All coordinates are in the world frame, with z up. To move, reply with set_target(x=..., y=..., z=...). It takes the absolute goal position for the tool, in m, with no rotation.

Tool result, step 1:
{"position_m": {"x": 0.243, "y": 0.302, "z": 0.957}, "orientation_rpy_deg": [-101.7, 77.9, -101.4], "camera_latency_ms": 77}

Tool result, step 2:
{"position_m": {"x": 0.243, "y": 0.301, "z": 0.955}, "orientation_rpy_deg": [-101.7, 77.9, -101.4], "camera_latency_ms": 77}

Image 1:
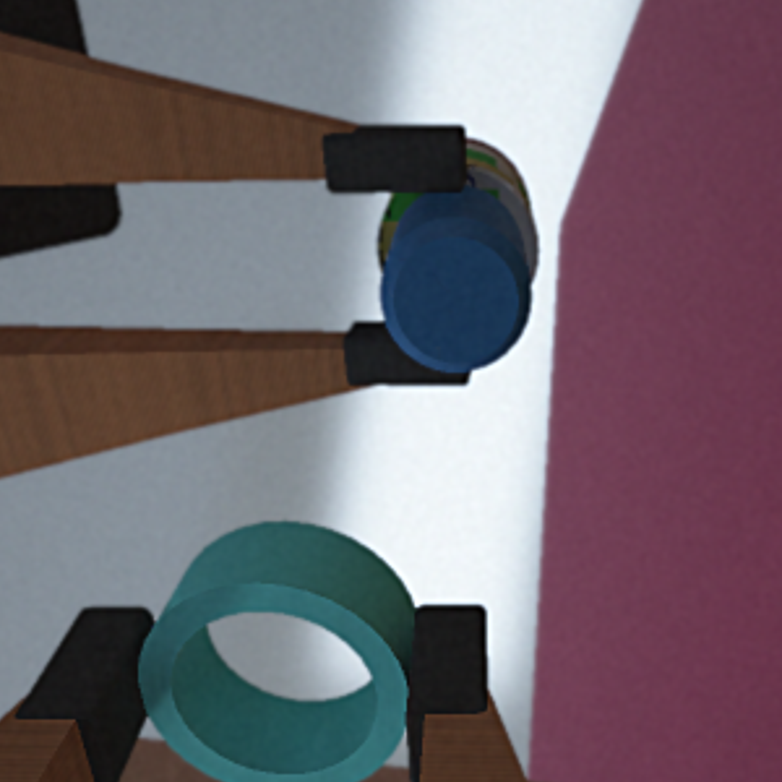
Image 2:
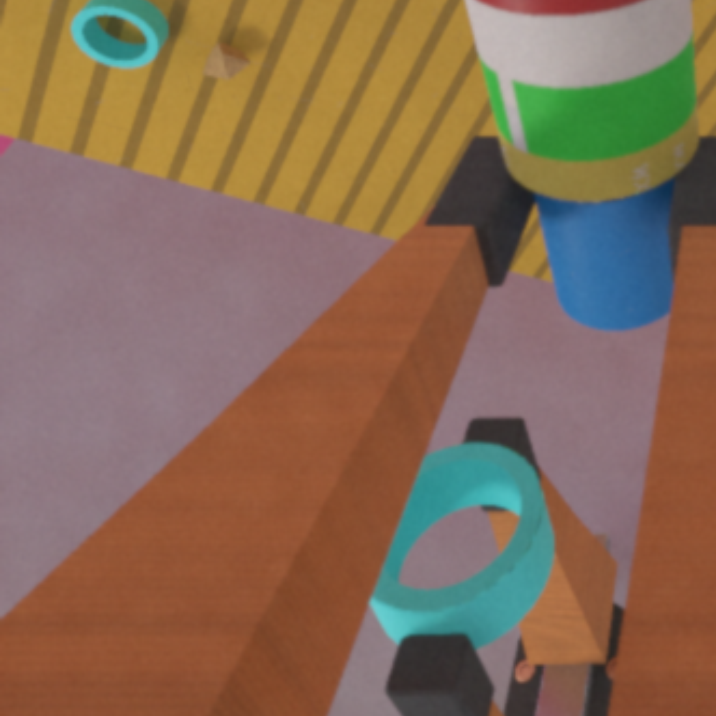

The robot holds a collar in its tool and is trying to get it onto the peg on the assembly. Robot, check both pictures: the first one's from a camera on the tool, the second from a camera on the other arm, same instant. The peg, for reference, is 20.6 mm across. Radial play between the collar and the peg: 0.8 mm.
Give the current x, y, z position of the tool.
{"x": 0.243, "y": 0.301, "z": 0.955}
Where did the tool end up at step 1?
{"x": 0.243, "y": 0.302, "z": 0.957}
